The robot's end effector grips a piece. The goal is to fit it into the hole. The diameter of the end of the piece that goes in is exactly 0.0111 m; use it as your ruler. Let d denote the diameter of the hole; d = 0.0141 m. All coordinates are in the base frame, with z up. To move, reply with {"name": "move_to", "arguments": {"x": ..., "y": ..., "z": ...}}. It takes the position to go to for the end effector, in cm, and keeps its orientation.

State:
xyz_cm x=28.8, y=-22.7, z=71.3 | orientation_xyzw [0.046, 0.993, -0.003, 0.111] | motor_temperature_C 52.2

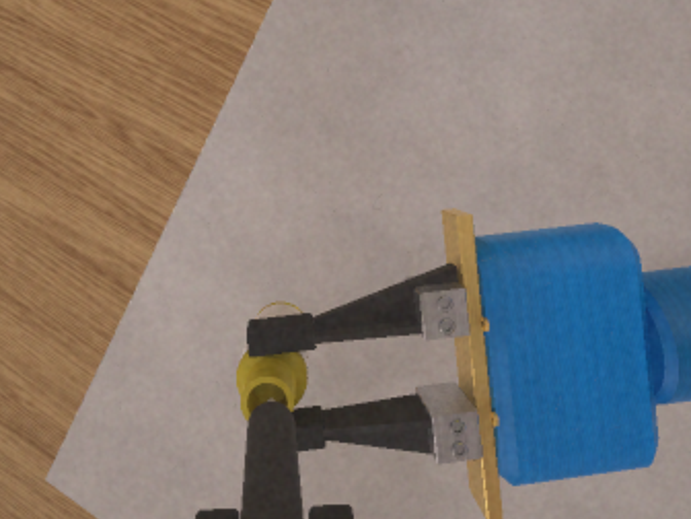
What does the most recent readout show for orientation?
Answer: [0.046, 0.993, -0.003, 0.111]
